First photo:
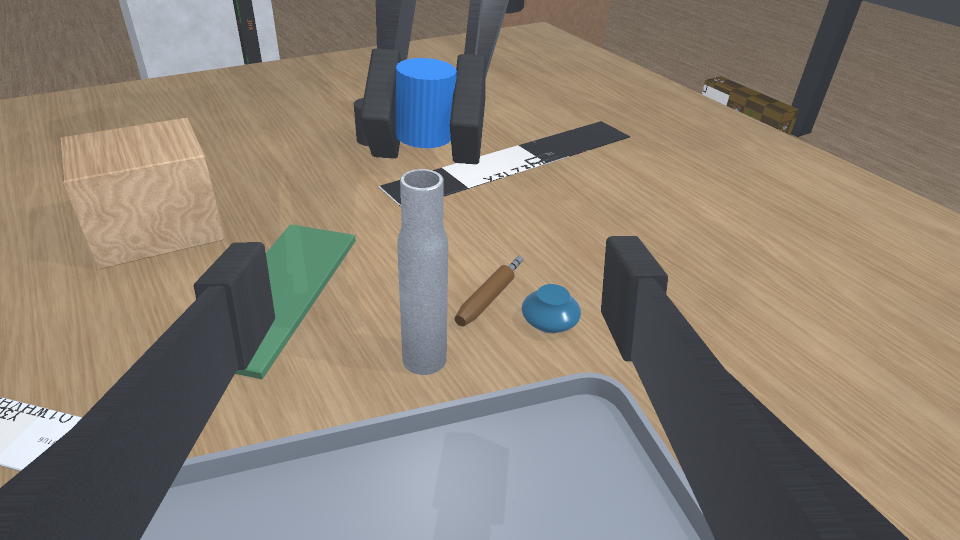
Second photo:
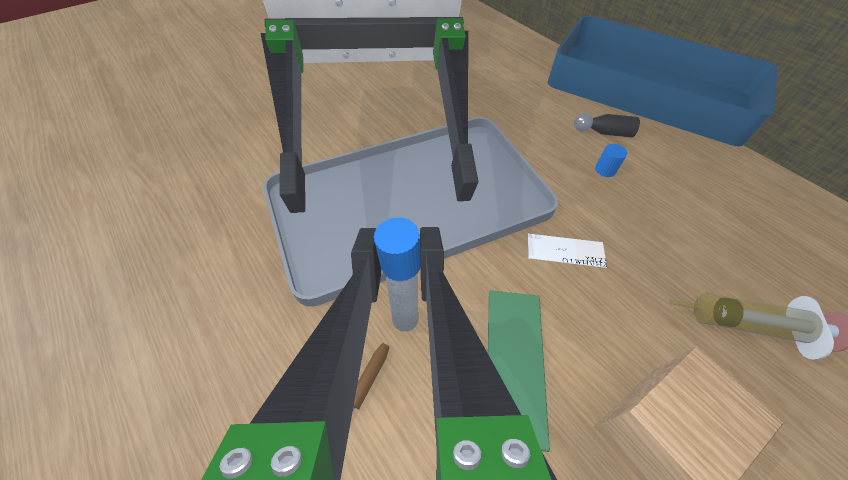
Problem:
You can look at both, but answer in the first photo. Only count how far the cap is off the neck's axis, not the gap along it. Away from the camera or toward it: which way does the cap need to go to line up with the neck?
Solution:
toward

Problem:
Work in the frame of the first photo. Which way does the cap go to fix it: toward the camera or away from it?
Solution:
Toward the camera, 11.9 mm.

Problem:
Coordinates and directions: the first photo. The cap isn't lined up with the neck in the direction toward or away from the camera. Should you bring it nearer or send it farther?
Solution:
Nearer

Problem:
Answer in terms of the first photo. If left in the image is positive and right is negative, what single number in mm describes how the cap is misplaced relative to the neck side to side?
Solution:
-0.9 mm

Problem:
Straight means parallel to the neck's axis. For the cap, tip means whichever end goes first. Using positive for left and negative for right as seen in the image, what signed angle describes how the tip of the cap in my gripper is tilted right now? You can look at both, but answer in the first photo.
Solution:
3°

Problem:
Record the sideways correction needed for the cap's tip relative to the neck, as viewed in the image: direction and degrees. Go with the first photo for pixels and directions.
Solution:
Right, 3°

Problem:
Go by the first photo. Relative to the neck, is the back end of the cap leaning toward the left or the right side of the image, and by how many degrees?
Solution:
Toward the right side, 3 degrees
